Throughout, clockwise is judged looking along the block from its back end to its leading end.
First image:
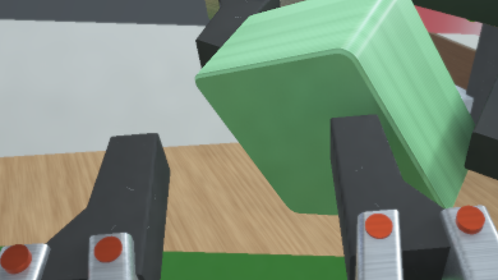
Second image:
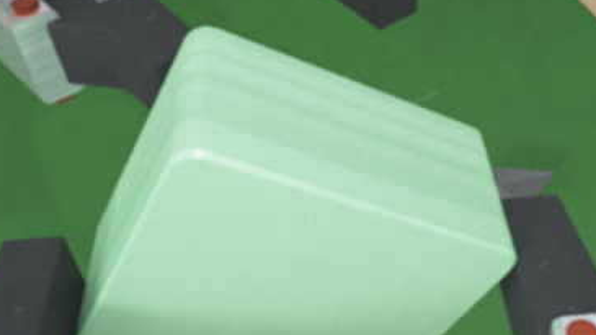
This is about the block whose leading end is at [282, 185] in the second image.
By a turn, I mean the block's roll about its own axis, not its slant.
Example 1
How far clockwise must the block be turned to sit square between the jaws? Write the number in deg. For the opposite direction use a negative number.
-31

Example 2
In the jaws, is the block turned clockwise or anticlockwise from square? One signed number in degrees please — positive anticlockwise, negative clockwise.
-31
